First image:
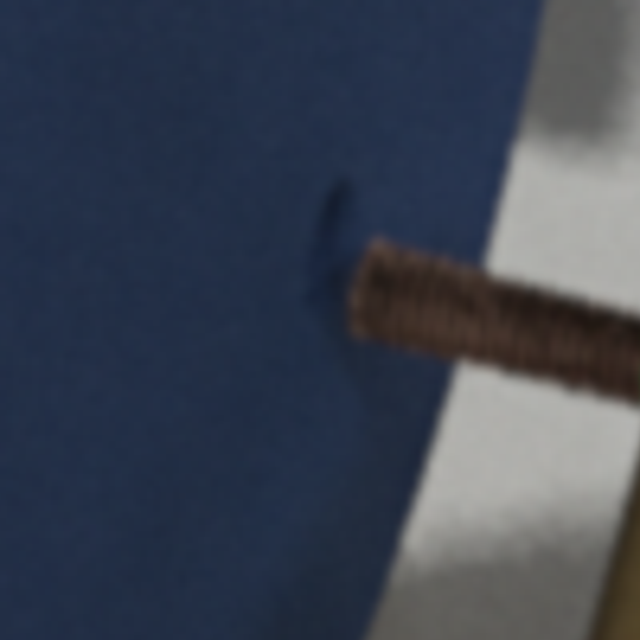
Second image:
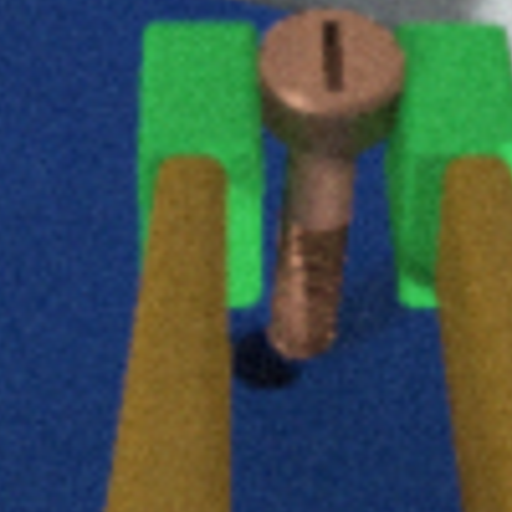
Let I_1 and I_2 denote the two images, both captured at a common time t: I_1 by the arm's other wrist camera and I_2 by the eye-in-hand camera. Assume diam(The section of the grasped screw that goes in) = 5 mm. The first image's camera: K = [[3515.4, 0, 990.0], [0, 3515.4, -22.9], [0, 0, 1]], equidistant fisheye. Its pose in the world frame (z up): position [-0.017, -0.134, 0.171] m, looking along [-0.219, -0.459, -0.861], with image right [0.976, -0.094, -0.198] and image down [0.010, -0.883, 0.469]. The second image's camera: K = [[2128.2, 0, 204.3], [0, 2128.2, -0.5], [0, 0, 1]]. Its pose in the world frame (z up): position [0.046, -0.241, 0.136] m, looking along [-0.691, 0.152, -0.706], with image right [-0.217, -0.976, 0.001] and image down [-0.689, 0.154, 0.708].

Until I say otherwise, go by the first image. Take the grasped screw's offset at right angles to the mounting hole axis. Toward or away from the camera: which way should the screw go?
Toward the camera
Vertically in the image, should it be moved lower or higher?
Higher
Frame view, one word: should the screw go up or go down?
up
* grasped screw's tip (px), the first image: (364, 287)
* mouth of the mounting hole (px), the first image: (331, 249)
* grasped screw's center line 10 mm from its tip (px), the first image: (562, 340)
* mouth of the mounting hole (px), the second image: (269, 353)
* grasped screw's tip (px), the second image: (301, 332)
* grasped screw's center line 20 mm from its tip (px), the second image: (321, 159)
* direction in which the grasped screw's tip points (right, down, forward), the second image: [-0.03, 0.70, 0.71]
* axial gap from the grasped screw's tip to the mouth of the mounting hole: 1.4 mm
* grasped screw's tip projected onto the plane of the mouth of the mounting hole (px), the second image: (301, 344)
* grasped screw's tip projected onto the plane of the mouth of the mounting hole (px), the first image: (336, 281)
